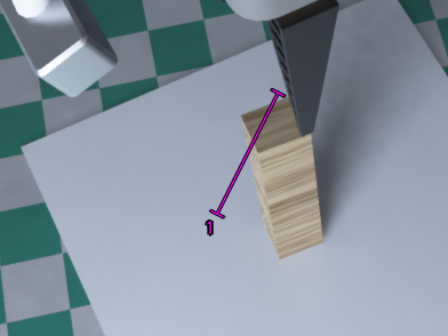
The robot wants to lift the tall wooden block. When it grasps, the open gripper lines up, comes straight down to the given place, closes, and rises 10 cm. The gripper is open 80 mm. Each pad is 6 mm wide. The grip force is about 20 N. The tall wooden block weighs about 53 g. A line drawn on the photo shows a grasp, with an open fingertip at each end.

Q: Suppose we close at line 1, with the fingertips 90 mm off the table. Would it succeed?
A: No.
